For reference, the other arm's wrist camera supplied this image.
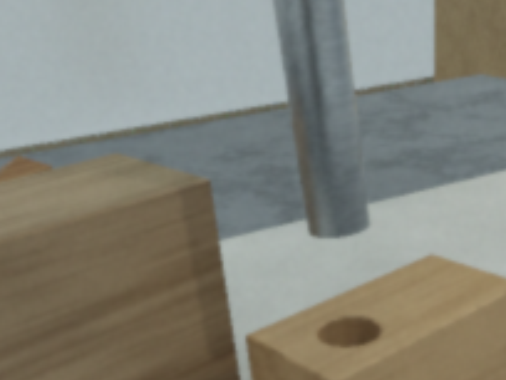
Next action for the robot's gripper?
Tilt the held object's upper end 3 deg right and 2 deg towards the camera, pivoting on its tip. Then push it straight in.
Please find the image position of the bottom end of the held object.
(339, 227)
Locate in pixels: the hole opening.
(349, 330)
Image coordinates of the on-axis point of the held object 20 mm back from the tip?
(325, 122)
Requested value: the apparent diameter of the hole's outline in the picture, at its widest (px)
64
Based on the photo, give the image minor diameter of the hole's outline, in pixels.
30
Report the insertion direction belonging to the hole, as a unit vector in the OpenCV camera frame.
[0.08, 0.89, 0.46]
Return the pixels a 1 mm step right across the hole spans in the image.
4.8
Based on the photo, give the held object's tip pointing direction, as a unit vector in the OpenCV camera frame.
[0.14, 0.90, 0.42]
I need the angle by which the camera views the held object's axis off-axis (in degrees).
72
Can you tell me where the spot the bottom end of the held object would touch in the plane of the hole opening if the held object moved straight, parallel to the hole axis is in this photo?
(346, 330)
